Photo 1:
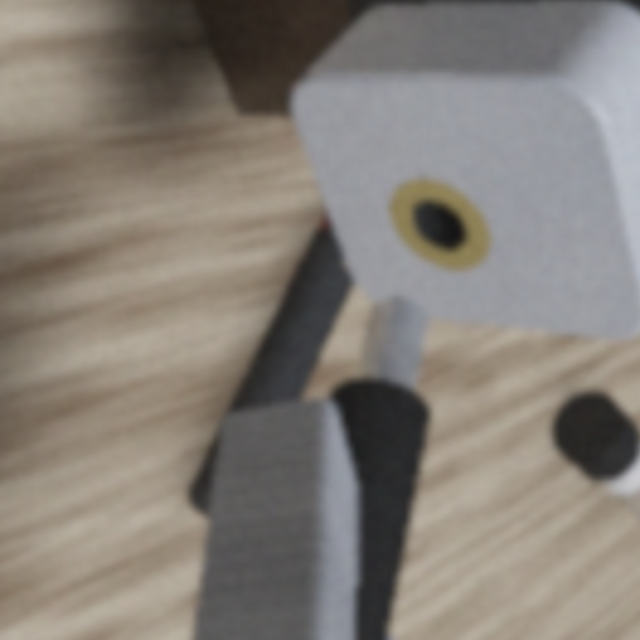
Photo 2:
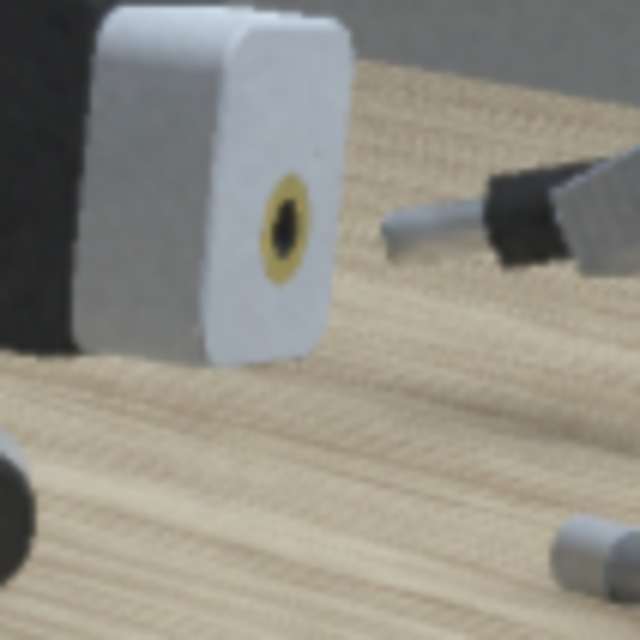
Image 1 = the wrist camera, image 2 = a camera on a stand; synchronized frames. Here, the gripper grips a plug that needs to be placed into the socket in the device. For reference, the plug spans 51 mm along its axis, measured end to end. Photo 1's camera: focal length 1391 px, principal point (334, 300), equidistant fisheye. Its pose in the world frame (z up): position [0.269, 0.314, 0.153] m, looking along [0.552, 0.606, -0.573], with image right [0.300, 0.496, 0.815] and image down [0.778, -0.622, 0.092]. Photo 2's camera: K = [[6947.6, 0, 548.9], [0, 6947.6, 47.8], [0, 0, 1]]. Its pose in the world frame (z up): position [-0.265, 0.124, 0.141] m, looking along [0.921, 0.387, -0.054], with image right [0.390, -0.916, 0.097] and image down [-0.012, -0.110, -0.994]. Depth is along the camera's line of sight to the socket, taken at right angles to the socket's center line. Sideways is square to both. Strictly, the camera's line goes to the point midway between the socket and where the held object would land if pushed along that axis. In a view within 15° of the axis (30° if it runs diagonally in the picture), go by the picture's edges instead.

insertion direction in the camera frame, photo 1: [0.50, -0.62, 0.61]
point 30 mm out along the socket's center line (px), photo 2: (572, 267)
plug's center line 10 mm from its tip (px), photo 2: (488, 224)
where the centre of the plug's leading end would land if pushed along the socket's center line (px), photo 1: (446, 248)
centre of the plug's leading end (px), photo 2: (386, 240)
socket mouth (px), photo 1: (439, 225)
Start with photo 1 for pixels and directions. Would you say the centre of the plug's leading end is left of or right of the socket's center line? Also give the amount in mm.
2 mm right
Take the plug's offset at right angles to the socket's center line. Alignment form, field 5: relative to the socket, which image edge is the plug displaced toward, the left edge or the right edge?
Right edge
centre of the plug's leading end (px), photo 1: (400, 310)
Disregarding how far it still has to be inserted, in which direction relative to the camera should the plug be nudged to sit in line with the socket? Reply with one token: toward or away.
toward
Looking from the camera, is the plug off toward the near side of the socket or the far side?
Far side
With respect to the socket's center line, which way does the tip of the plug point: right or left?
left
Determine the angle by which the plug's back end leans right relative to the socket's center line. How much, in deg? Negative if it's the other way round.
19
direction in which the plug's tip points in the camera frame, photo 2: [-0.97, 0.15, 0.19]
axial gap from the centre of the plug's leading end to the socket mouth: 10 mm
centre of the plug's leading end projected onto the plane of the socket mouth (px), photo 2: (297, 228)
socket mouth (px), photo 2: (285, 229)
